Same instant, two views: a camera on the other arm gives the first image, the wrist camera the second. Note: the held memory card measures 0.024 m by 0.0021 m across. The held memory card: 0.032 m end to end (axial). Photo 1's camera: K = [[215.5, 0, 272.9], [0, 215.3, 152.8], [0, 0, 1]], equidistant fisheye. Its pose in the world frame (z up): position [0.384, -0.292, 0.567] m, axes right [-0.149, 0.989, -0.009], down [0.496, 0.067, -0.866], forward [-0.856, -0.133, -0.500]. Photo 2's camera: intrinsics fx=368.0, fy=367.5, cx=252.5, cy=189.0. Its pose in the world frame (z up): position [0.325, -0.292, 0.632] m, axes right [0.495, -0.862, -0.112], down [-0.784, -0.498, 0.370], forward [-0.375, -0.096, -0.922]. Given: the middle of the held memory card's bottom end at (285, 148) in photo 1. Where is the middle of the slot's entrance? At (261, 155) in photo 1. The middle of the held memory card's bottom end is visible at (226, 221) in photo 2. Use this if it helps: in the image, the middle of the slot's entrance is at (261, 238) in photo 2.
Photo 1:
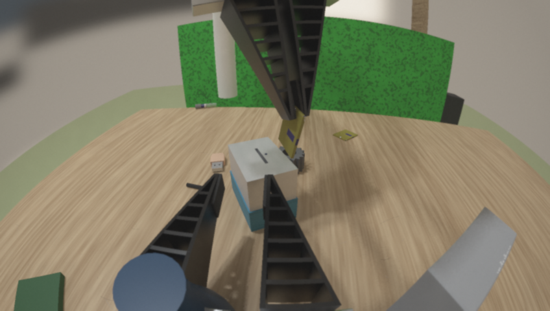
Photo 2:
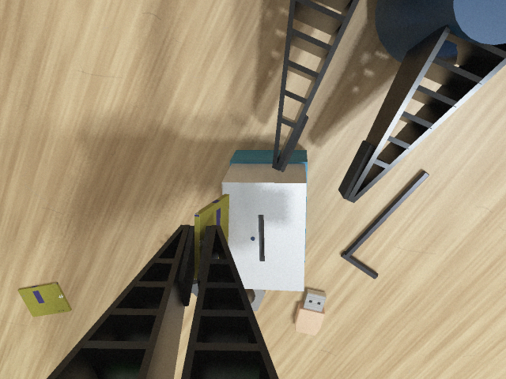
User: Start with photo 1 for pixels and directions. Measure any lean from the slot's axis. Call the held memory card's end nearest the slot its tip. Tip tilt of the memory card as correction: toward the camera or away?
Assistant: As correction, the tip should be tilted 6° toward the camera.
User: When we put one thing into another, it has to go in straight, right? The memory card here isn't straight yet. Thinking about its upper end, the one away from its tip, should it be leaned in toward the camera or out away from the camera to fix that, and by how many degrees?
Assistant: Out away from the camera, 6 degrees.
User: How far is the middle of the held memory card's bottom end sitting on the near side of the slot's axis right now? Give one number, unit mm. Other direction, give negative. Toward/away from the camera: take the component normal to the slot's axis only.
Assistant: 7
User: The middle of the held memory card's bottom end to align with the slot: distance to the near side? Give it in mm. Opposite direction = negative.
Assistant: -7
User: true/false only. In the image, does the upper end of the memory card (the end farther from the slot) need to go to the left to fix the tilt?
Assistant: true
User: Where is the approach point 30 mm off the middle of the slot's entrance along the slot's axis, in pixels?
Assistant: (259, 118)
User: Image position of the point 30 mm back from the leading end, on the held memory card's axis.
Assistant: (295, 110)
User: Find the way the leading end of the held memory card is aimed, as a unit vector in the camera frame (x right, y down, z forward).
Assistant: [-0.19, 0.79, 0.58]
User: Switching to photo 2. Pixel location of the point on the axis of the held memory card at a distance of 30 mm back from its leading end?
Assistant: (199, 245)
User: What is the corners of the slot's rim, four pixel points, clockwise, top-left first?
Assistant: (258, 214), (263, 214), (264, 261), (259, 261)
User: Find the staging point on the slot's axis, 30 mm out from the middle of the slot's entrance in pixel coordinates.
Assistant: (254, 277)
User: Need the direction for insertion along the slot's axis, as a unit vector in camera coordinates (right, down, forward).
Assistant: [0.11, -0.37, 0.92]
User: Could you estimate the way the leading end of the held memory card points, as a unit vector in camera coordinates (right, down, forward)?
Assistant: [0.25, -0.20, 0.95]
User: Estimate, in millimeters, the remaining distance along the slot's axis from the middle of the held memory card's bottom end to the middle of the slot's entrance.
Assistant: 10 mm
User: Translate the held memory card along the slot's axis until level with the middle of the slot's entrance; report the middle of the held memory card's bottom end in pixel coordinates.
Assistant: (230, 211)
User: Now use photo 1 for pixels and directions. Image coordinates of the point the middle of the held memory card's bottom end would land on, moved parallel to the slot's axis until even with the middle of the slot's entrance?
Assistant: (285, 160)
